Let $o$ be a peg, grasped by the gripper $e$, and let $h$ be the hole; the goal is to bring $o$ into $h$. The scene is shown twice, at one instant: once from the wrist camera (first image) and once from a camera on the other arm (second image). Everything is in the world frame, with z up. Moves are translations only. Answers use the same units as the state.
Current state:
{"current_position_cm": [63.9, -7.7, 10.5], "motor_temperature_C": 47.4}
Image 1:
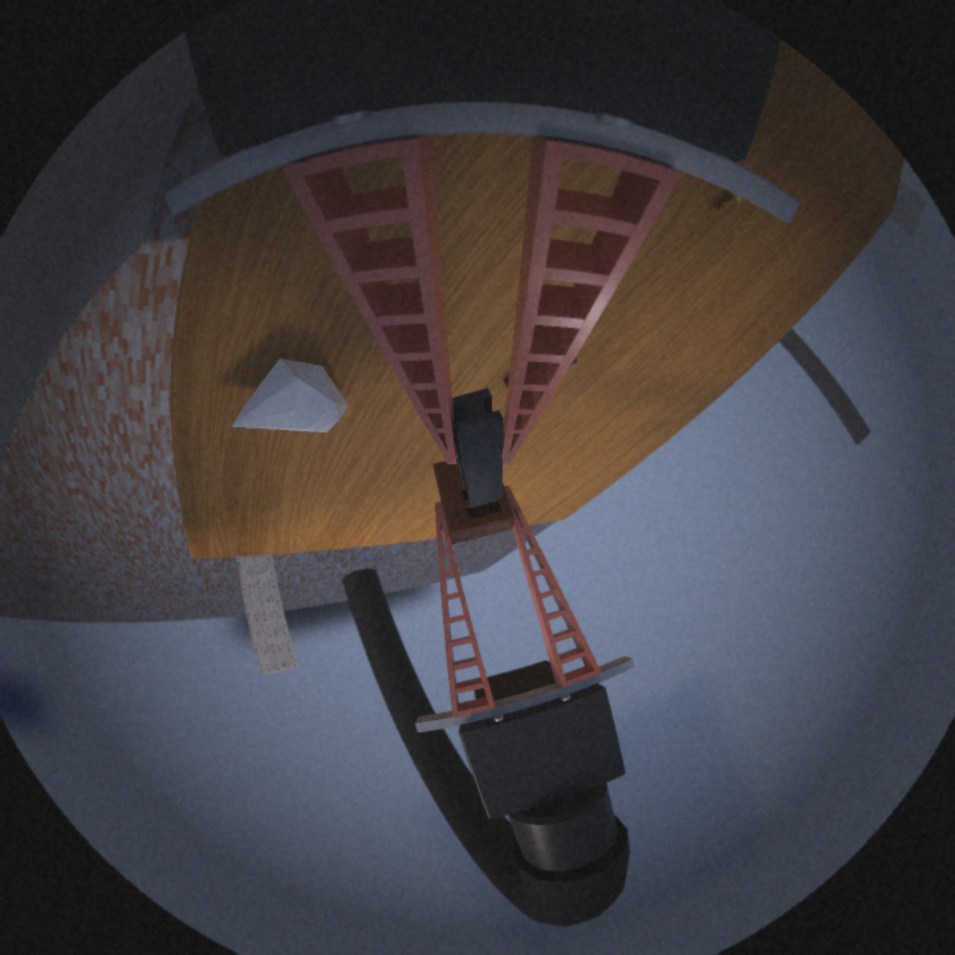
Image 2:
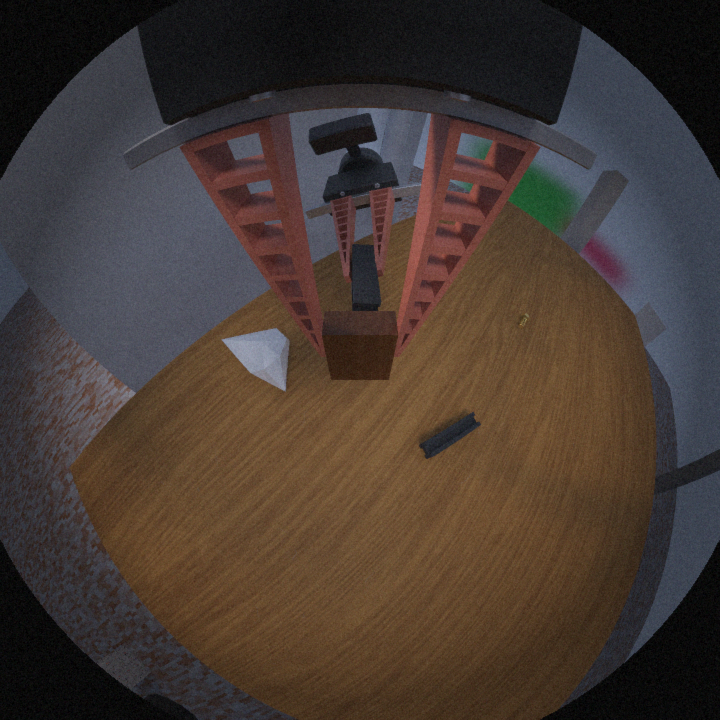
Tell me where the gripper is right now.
[63.9, -7.7, 10.5]
